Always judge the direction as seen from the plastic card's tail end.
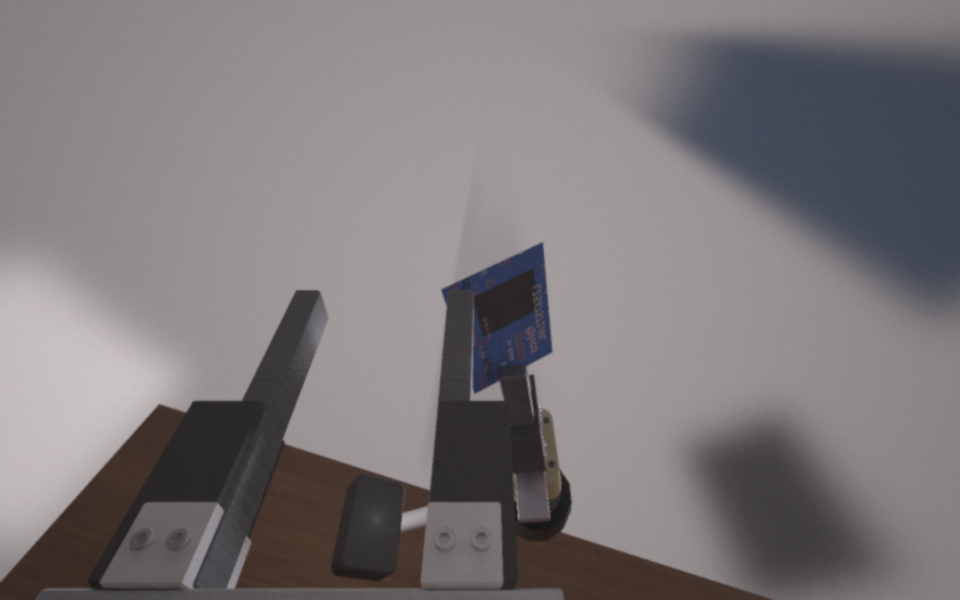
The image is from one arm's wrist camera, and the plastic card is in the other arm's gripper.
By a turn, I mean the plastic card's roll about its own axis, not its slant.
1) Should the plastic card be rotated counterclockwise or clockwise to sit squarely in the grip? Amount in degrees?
Counterclockwise, 26.5°

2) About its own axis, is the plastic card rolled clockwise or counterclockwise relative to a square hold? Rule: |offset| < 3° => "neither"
Clockwise
